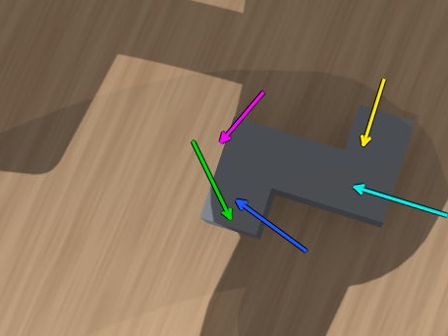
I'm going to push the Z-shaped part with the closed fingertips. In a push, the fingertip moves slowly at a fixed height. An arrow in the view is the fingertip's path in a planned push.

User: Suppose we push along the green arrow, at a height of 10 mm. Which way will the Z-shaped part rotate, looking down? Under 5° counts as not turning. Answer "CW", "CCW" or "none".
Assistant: CCW
